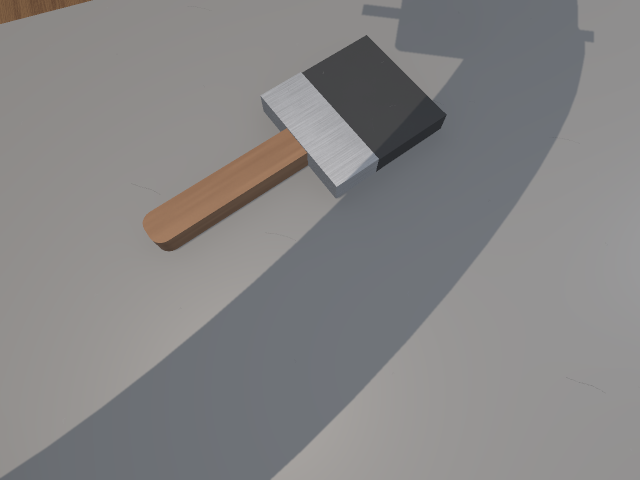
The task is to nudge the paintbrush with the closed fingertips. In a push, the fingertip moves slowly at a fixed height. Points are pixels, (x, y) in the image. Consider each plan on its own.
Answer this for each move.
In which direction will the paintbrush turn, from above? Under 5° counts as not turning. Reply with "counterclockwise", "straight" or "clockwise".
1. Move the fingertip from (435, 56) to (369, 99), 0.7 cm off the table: straight
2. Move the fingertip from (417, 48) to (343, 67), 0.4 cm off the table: counterclockwise
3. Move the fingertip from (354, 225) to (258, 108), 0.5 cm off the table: clockwise
